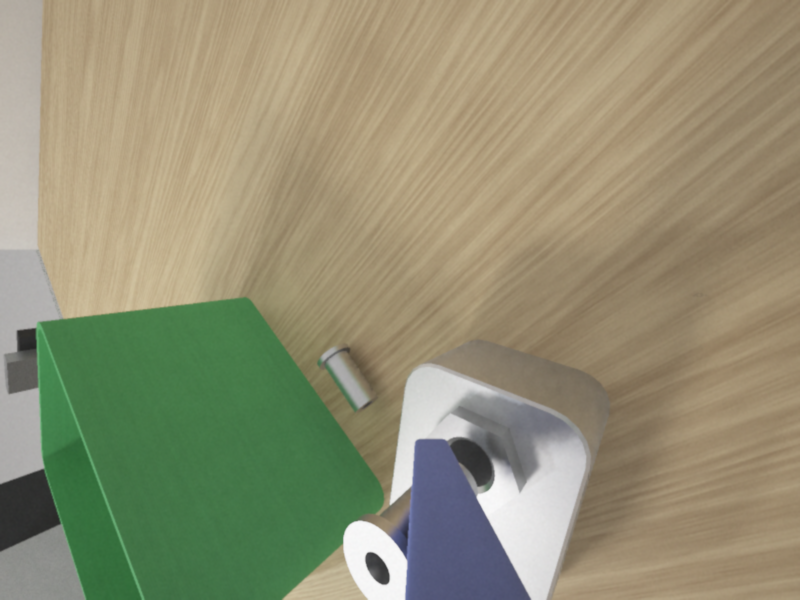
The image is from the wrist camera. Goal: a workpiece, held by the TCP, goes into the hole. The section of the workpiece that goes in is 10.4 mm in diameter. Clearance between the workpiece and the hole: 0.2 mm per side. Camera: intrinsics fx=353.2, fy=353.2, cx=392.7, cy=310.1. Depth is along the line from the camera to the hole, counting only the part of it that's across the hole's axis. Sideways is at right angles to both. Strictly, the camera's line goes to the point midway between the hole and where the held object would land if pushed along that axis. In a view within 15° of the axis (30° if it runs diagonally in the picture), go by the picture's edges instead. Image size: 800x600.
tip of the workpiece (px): [453, 483]
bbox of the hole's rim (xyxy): [444, 441, 490, 489]
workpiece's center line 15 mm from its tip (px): [411, 530]
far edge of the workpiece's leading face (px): [441, 497]
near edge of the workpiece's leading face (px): [467, 469]
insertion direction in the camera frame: [0.61, -0.14, 0.78]
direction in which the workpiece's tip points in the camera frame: [0.61, -0.14, 0.78]
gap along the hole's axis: 7.2 mm
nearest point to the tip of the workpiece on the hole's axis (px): [450, 482]
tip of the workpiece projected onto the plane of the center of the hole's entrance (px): [469, 466]

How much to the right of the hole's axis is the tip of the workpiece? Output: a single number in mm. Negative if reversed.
0.6

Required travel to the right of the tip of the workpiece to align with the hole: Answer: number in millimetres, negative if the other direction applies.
-0.6

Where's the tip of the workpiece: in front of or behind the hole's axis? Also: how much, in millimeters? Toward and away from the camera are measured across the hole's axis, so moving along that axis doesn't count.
0.4 mm in front
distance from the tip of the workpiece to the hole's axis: 0.7 mm
